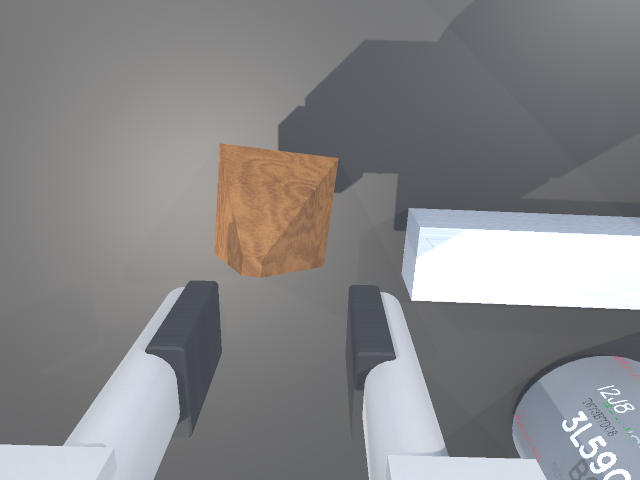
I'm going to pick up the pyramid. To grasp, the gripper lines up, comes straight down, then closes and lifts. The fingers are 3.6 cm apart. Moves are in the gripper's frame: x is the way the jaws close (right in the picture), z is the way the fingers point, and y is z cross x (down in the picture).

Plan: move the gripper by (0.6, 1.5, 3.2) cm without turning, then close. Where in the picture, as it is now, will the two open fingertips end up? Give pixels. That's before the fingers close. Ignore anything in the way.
(257, 311) and (357, 313)

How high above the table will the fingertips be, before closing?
3.8 cm

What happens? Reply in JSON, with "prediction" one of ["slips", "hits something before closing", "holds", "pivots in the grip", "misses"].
{"prediction": "misses"}

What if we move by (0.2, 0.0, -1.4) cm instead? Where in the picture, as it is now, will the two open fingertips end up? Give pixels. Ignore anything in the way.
(218, 347) and (359, 350)

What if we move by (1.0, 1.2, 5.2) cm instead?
(273, 279) and (363, 282)

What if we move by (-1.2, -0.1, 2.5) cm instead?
(201, 277) and (308, 280)

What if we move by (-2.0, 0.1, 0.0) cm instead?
(150, 318) and (276, 321)
